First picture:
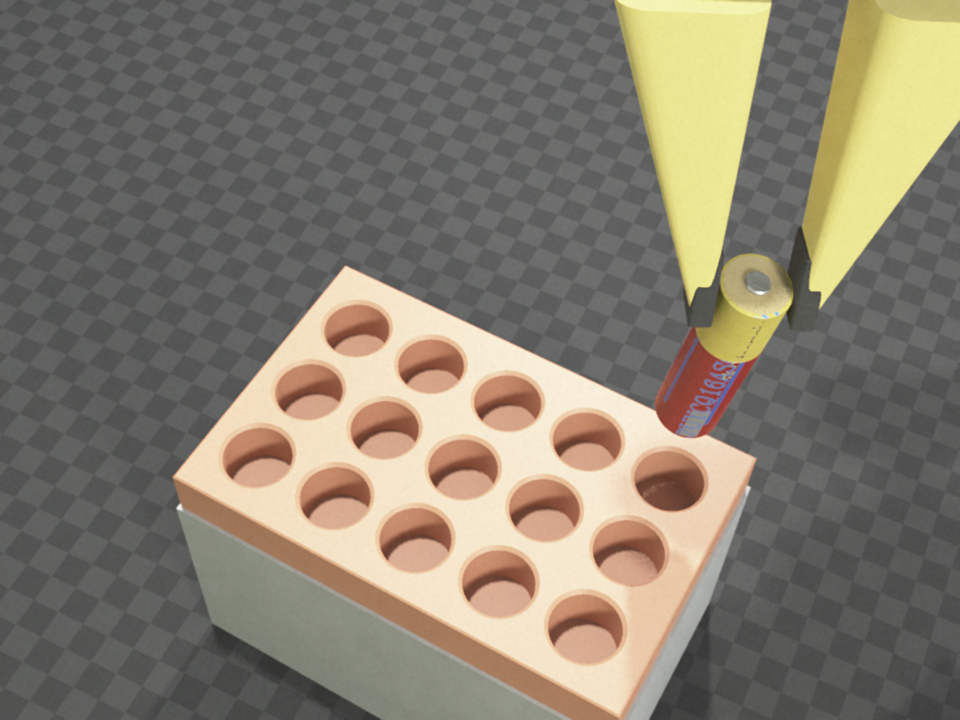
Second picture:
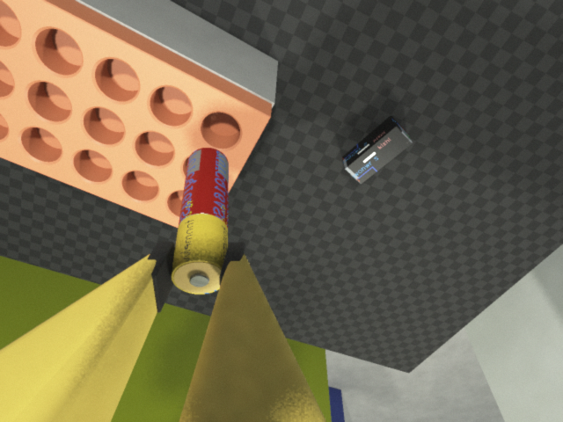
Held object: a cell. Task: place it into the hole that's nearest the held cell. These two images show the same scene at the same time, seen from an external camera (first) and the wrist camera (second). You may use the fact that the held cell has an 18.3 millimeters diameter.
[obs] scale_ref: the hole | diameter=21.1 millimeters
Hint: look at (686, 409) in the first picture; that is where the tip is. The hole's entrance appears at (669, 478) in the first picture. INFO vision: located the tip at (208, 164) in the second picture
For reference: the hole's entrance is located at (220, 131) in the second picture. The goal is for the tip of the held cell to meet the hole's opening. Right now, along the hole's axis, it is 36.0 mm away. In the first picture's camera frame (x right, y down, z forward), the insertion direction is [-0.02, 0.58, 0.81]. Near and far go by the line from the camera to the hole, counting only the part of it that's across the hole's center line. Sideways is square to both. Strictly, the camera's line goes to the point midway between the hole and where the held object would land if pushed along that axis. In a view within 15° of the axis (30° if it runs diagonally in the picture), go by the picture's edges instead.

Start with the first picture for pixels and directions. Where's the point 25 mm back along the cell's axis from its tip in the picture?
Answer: (711, 366)
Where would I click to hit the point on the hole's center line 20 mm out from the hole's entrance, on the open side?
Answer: (679, 443)
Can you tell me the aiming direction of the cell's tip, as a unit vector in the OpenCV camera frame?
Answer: [-0.13, 0.49, 0.86]
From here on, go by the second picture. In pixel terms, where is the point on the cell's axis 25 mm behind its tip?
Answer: (205, 199)
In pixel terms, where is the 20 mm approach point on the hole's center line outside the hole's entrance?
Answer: (214, 149)
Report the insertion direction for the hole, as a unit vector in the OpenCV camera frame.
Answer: [0.02, -0.60, 0.80]
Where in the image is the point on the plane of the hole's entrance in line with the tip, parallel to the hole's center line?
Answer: (219, 130)
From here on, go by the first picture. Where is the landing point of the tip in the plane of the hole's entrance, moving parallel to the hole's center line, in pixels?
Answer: (669, 476)
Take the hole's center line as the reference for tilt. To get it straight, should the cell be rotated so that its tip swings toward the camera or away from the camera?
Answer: Toward the camera
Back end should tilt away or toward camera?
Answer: away
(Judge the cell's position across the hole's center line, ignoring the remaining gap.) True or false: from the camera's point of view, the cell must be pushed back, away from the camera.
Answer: False
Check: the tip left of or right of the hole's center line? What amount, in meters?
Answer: 0.0004 m left
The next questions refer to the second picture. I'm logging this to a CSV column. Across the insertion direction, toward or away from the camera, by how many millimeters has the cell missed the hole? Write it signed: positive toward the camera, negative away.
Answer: 0.9
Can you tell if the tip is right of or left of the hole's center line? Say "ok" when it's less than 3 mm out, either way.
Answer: ok
